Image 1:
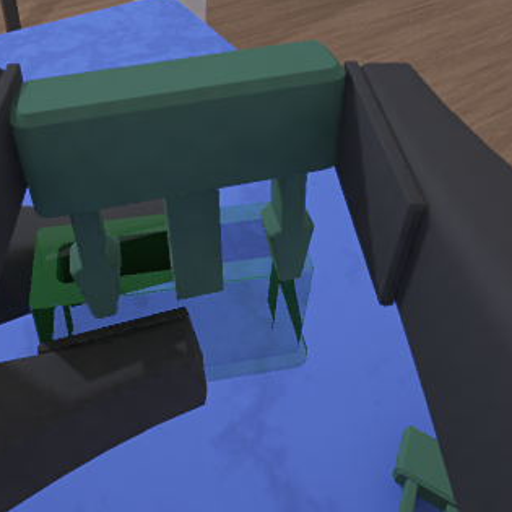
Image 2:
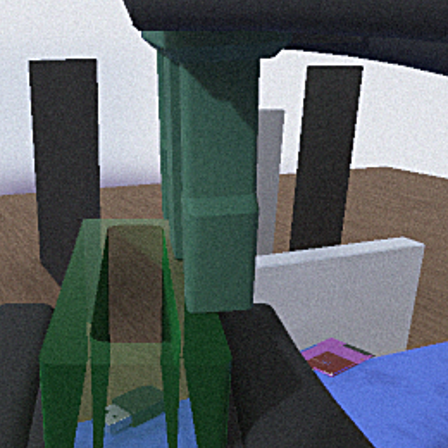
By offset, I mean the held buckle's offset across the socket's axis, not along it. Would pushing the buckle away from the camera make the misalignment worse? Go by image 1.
No
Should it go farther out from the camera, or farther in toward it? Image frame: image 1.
Farther out from the camera, 6.2 mm.
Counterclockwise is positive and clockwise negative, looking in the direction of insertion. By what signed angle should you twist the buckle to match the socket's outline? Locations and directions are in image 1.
-1.9°
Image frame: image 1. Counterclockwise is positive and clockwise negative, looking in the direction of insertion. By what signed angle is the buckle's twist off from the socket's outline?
+1.9°
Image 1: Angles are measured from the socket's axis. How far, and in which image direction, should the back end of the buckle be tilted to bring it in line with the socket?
3.4° to the right
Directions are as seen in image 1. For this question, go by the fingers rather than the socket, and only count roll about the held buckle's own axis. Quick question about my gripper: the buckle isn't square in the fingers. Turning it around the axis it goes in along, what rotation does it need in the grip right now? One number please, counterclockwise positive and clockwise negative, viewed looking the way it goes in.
-9.2°
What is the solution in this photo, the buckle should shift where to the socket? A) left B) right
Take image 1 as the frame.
A
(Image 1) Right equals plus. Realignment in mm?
-3.6 mm
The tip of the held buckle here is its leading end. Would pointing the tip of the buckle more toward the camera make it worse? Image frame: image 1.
Yes
